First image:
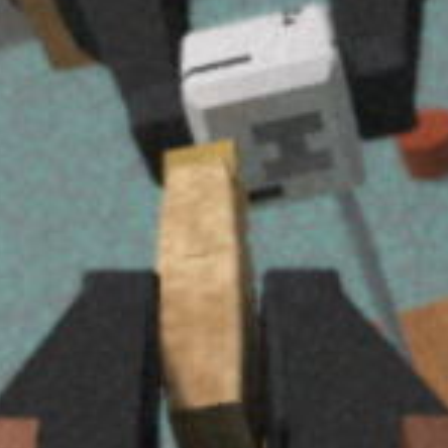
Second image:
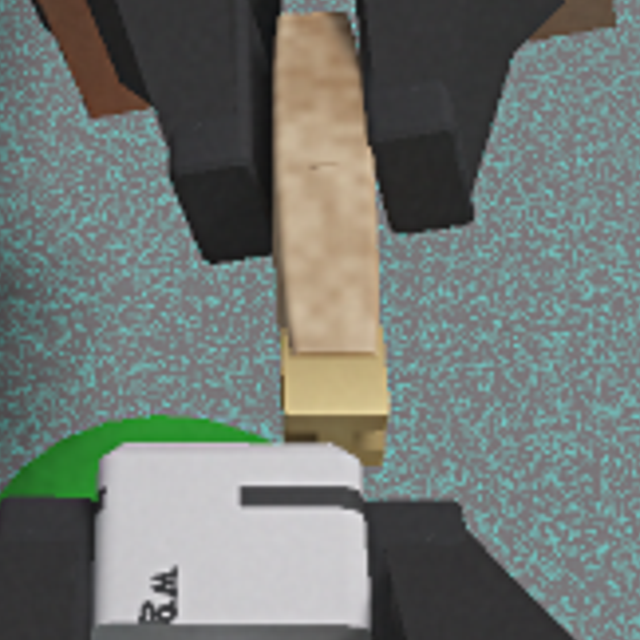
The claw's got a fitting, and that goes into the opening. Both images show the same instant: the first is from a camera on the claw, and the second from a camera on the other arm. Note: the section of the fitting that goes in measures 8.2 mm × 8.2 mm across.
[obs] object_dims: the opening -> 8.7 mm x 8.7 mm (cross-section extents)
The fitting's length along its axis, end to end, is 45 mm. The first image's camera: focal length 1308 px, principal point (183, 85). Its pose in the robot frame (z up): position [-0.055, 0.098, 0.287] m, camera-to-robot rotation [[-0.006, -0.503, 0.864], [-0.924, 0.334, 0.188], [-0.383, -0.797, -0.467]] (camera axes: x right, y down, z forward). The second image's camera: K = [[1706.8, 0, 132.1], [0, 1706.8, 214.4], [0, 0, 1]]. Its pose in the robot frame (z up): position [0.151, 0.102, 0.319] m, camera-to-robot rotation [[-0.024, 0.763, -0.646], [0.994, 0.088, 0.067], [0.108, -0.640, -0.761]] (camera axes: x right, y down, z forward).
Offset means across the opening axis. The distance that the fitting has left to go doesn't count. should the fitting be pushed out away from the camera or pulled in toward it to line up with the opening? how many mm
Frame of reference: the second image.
pushed out away from the camera, 1.3 mm

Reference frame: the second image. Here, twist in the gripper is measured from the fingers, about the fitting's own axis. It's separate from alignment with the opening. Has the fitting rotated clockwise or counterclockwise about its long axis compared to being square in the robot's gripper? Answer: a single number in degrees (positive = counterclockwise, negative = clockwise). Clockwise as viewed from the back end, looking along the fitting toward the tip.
13

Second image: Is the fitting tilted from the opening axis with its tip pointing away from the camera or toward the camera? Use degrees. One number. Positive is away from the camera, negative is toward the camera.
0
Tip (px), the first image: (206, 172)
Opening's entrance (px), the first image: (292, 147)
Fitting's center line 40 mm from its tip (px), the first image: (213, 408)
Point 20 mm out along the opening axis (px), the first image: (306, 245)
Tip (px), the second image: (335, 441)
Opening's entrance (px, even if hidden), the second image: (205, 497)
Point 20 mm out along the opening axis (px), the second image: (204, 297)
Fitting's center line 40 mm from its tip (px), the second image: (314, 83)
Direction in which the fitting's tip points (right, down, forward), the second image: [-0.03, 0.77, -0.64]
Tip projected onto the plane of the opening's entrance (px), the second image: (338, 486)
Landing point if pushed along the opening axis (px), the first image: (205, 153)
